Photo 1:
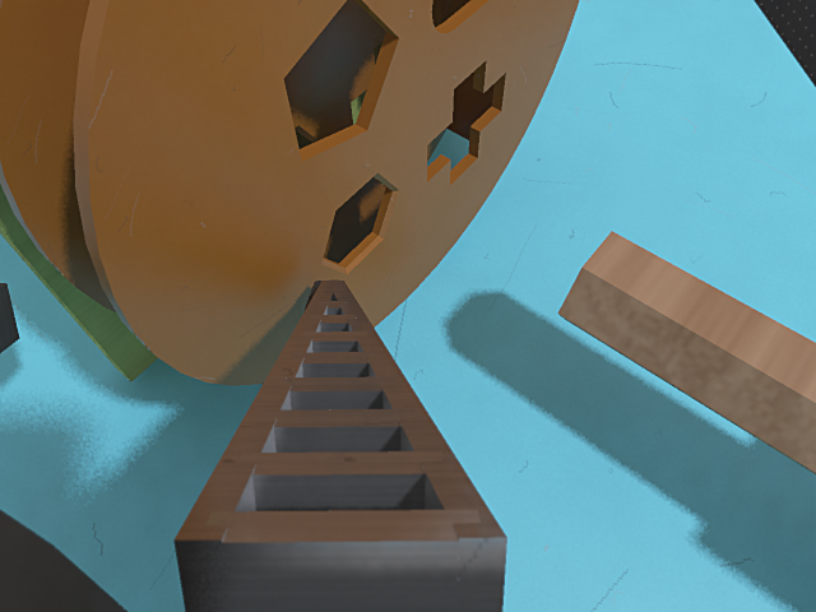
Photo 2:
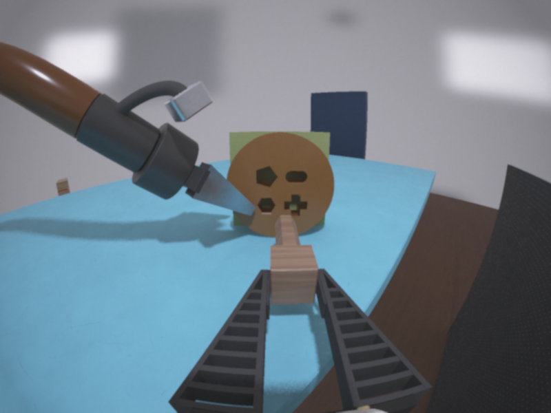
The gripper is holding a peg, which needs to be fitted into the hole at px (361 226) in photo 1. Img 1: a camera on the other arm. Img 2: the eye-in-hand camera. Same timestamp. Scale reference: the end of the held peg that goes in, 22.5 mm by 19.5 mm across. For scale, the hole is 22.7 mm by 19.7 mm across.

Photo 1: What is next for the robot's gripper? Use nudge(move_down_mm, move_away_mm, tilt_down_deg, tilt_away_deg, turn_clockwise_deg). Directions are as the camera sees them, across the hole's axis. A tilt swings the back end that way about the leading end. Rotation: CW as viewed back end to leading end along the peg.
nudge(15.3, -16.5, 0, 0, 0)
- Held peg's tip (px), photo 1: (587, 277)
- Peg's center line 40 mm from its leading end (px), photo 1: (774, 386)
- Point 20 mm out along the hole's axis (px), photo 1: (437, 274)
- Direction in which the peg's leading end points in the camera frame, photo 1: [-0.77, -0.53, 0.36]
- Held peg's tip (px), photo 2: (285, 223)
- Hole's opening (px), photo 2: (266, 205)
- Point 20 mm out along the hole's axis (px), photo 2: (265, 211)
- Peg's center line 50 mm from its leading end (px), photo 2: (288, 245)
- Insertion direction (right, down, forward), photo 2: [-0.01, -0.33, 0.94]
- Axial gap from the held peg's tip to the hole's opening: 42.5 mm
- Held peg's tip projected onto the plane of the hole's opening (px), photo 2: (283, 210)
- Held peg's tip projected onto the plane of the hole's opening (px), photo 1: (426, 182)
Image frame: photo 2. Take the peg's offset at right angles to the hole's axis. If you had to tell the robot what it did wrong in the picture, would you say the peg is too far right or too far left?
I'd say it's too far right.
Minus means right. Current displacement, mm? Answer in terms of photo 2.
-21.6 mm
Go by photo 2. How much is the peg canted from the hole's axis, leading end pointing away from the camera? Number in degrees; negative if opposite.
0
